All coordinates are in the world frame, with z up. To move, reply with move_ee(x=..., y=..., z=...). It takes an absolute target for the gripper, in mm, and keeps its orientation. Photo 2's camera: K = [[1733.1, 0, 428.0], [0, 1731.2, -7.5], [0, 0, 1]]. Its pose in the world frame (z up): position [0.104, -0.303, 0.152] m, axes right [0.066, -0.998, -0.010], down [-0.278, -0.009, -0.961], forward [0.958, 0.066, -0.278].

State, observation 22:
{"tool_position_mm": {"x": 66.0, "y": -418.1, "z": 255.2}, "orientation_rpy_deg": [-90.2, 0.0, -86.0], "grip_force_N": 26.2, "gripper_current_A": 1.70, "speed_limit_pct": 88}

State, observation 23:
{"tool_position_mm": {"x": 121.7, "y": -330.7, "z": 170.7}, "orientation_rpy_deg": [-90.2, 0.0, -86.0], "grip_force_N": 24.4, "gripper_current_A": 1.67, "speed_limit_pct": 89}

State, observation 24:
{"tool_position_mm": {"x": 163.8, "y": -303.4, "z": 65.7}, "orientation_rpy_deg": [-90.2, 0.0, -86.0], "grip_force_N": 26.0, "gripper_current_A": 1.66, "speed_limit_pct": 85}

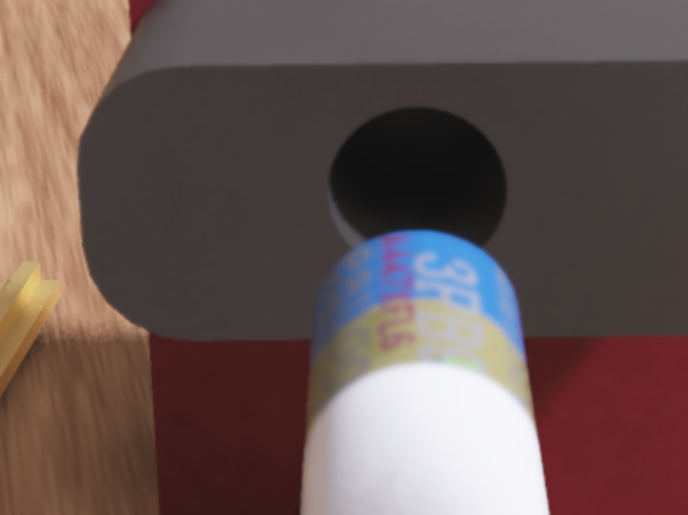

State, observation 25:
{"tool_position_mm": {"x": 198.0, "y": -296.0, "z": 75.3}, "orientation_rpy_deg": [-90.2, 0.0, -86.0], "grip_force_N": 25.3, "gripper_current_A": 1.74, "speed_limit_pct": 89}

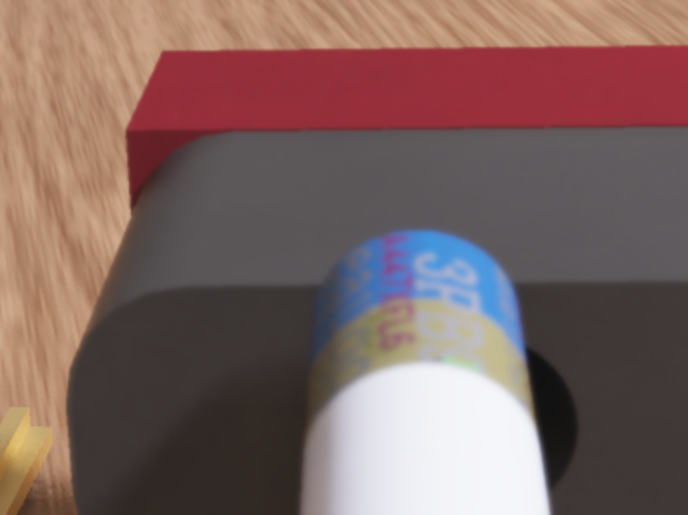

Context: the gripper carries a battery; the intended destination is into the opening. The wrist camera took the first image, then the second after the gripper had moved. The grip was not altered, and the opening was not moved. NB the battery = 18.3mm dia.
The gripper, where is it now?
{"x": 198.0, "y": -296.0, "z": 75.3}

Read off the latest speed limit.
89%
